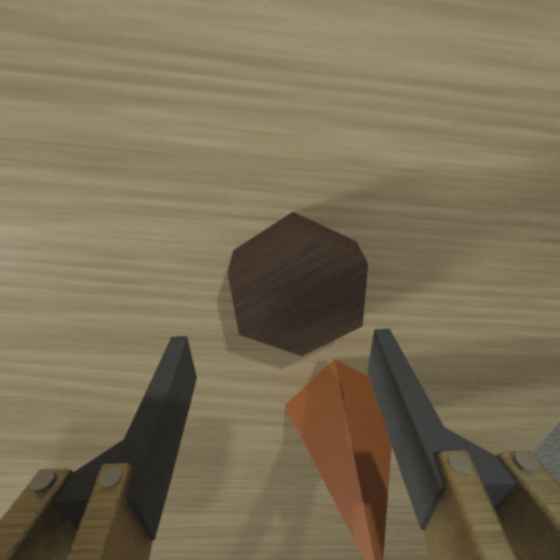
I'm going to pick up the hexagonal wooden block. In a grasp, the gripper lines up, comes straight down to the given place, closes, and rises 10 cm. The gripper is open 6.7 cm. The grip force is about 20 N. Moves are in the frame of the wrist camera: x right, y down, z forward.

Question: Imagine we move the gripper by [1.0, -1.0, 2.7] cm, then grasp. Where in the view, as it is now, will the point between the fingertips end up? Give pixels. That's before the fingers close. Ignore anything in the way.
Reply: [303, 319]

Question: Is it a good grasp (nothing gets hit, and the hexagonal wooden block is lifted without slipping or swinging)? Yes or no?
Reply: Yes

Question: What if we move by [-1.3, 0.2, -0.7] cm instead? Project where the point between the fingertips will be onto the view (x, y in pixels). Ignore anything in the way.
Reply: [244, 364]

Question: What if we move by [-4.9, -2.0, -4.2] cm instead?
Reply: [82, 314]

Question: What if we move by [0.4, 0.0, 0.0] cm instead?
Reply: [292, 354]

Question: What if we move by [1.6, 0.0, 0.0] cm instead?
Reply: [325, 354]

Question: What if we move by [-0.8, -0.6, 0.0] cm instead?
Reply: [261, 340]

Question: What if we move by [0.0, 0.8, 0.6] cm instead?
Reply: [281, 371]
